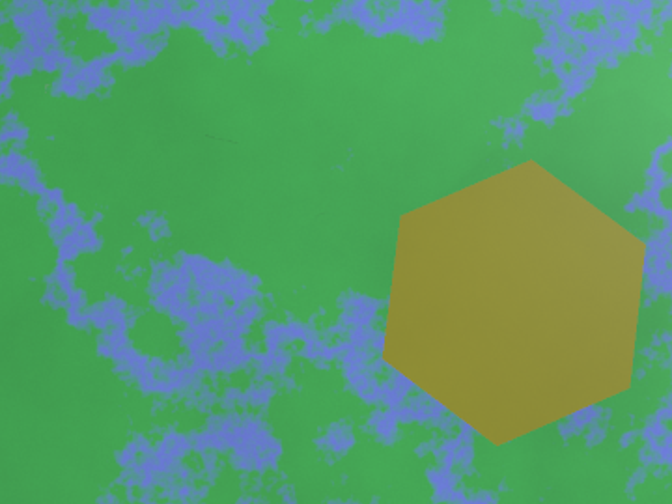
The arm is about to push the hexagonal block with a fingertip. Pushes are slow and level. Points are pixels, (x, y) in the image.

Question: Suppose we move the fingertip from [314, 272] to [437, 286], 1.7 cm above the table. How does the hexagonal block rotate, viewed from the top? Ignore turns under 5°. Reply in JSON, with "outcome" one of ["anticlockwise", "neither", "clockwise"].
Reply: {"outcome": "neither"}
